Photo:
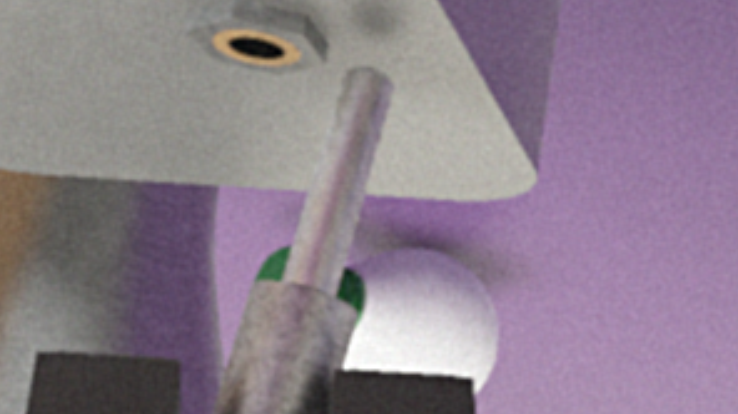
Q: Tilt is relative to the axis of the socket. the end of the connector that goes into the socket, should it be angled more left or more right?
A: left

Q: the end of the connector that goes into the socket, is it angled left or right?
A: right

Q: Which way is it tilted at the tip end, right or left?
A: right

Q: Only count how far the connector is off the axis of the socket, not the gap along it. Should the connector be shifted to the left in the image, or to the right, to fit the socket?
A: It should be shifted to the left.
